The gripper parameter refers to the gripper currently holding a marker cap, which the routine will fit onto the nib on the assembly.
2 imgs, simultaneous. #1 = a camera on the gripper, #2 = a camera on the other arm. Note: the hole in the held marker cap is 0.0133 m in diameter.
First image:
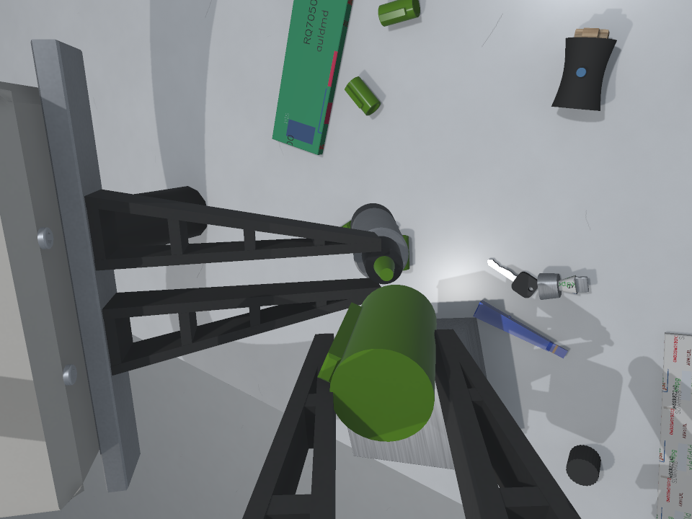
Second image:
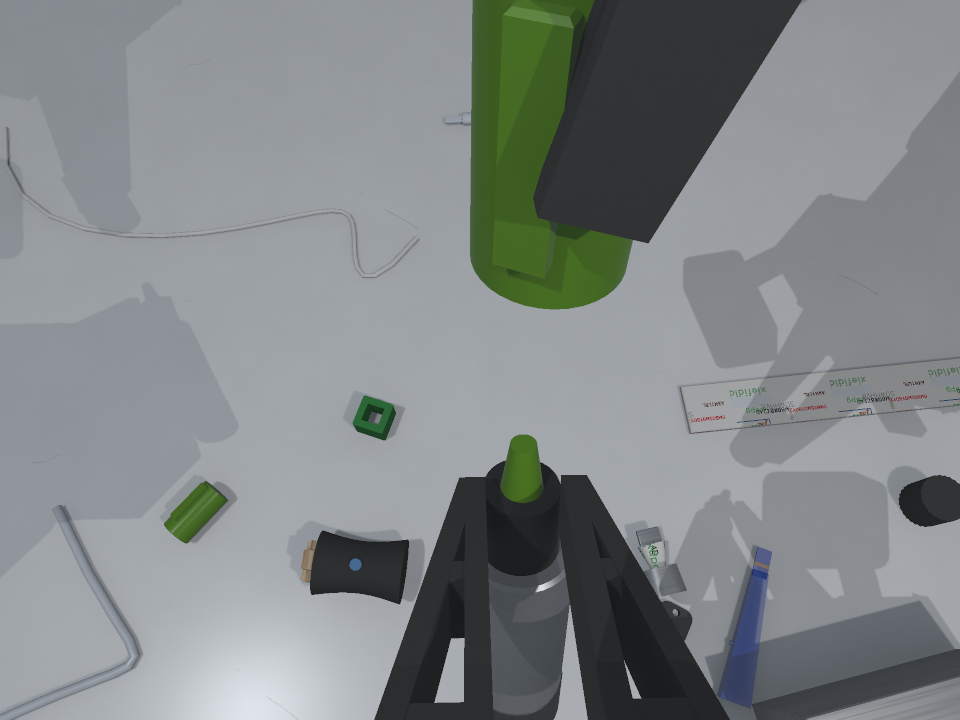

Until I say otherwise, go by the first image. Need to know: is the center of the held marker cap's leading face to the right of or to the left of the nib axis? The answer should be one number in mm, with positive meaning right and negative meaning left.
-0.5
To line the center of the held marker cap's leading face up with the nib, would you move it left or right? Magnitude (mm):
Right, 0.5 mm
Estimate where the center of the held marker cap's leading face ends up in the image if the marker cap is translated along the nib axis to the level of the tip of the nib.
[386, 281]
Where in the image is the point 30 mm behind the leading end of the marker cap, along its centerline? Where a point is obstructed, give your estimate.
[382, 392]
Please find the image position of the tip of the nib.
[386, 274]
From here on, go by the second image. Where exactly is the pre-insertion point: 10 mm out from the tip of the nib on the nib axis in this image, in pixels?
[525, 388]
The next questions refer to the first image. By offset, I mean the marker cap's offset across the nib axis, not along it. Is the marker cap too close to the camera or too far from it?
Too far
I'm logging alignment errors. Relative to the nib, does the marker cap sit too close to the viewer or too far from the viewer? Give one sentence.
It sits too far from the viewer.
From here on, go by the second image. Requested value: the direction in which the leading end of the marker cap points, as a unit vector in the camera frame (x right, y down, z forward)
[-0.02, 0.65, 0.76]
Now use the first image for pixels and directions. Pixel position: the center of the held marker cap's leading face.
[397, 320]
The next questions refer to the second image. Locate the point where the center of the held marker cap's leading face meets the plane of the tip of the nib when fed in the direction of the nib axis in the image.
[537, 443]
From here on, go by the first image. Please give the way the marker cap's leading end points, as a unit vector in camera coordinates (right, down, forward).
[0.18, -0.29, 0.94]
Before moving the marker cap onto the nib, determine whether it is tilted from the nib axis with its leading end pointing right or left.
Right
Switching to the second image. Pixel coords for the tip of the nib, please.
[523, 443]
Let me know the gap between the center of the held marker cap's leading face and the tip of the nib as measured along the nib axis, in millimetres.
29.3 mm
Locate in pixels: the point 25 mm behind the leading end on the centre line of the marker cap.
[575, 27]
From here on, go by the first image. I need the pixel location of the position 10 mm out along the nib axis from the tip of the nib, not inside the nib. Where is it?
[389, 285]
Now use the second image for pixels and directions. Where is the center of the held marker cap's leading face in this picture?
[547, 255]
